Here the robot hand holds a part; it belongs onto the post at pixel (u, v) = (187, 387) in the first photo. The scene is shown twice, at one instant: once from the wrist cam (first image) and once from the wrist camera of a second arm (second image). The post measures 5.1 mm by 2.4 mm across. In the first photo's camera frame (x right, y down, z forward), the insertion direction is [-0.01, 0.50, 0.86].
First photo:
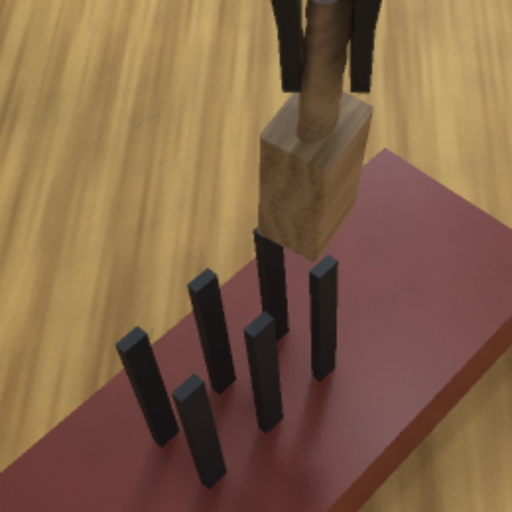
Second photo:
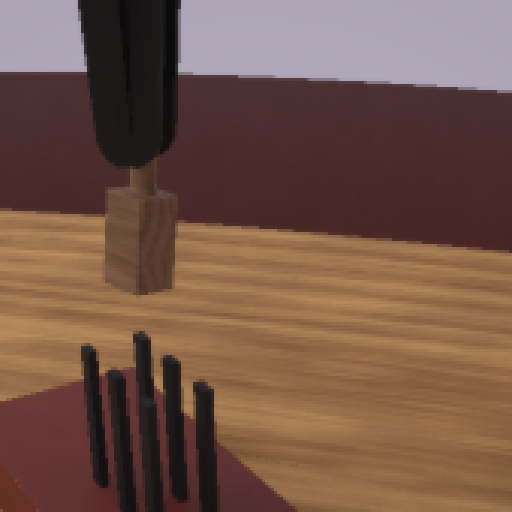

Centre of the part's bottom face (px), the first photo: [306, 219]
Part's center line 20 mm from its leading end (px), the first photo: [316, 135]
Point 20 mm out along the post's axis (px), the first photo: [168, 319]
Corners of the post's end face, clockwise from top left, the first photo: [171, 393], [194, 372], [204, 381], [181, 401]
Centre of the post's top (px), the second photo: [202, 385]
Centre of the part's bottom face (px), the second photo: [138, 285]
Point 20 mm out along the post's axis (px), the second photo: [198, 302]
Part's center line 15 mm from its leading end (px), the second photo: [140, 225]
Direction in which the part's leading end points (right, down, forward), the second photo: [-0.07, 0.91, 0.41]
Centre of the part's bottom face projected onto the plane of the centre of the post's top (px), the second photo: [141, 340]
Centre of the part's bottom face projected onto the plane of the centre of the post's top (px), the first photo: [308, 272]
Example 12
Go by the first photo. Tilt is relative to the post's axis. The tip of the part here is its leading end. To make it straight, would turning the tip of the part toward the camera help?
Yes
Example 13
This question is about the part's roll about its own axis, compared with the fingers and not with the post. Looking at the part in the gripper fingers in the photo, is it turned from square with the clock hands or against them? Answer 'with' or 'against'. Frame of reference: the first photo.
with
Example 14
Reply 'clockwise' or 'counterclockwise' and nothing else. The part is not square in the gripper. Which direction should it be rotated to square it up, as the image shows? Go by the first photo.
counterclockwise
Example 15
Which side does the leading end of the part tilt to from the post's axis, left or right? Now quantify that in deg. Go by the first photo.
4 degrees left
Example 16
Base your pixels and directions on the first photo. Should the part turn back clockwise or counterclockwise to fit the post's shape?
clockwise
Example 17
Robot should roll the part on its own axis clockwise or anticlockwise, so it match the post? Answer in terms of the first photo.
clockwise
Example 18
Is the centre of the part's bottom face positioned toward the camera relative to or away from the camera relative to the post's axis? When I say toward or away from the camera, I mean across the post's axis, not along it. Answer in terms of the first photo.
Away
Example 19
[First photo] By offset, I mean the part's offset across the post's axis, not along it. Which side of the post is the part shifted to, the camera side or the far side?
The far side, 20.1 mm.
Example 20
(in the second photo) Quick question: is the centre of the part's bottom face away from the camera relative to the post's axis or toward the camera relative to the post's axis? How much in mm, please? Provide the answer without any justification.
27.3 mm away
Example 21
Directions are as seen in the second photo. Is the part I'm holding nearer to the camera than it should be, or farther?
It's farther than it should be.
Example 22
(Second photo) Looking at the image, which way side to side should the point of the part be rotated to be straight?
Right
